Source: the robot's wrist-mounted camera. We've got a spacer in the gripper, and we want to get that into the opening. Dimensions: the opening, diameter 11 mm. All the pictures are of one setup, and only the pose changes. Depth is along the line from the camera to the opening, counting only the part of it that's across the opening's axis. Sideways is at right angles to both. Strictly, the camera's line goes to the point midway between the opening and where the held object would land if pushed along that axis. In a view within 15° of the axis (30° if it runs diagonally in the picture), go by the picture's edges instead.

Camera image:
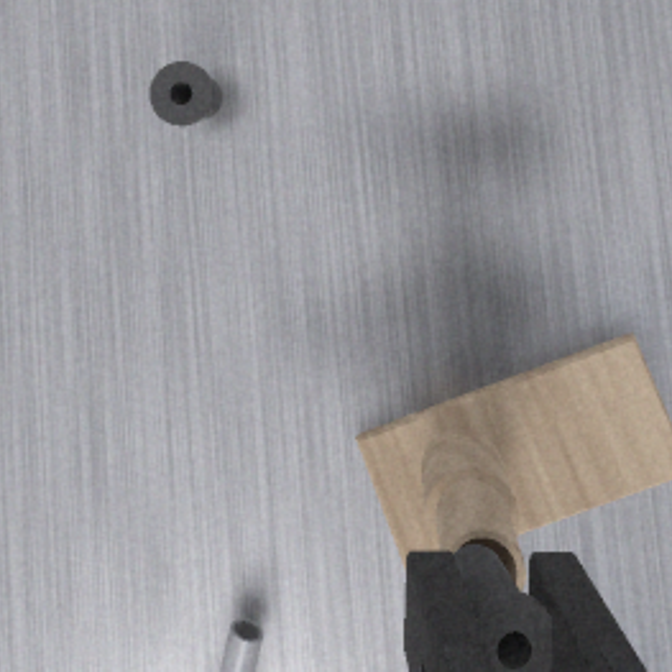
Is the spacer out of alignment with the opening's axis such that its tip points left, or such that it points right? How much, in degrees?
left, 11.2°
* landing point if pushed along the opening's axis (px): [472, 568]

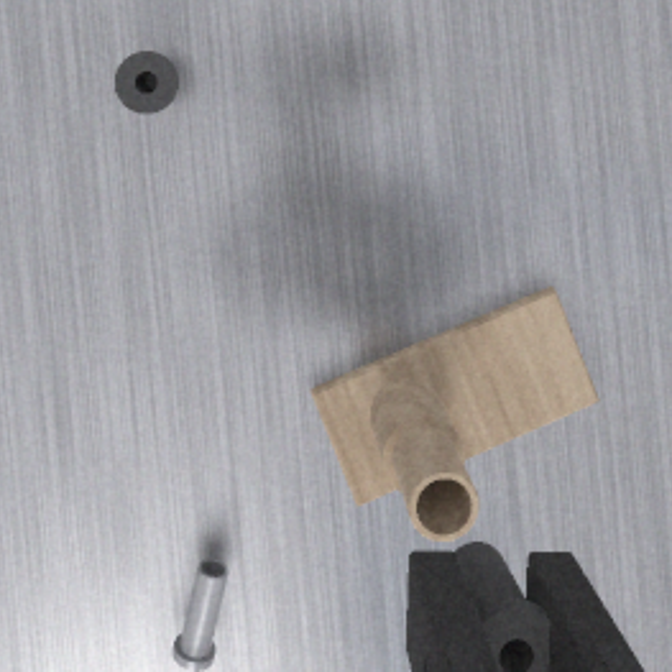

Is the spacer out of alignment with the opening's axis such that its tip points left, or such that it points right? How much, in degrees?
left, 2.3°
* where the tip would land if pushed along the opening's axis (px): [444, 498]

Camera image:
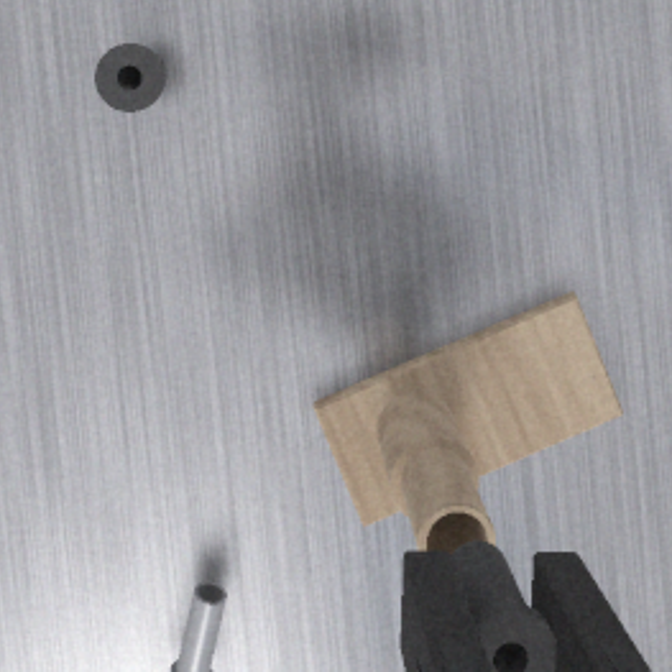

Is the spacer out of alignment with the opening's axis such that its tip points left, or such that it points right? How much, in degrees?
0.0°
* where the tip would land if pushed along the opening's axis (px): [463, 536]

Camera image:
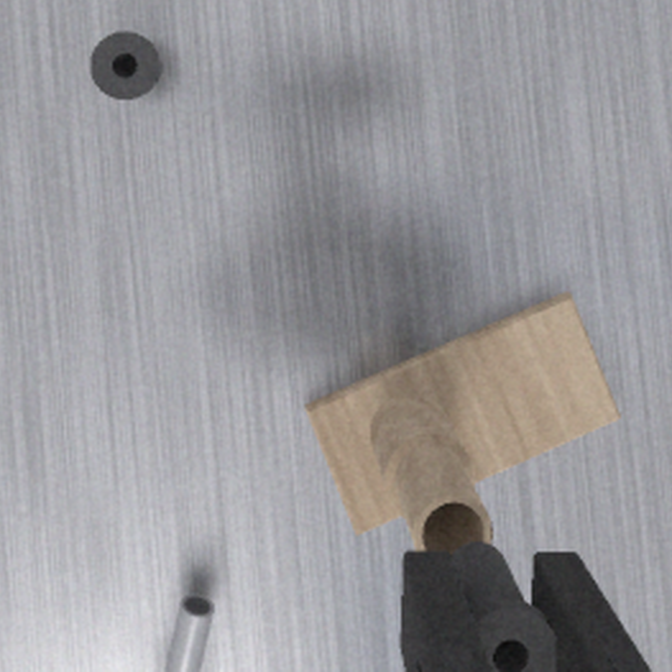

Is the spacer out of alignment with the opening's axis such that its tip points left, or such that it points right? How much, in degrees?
right, 1.3°
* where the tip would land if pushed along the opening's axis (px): [468, 553]
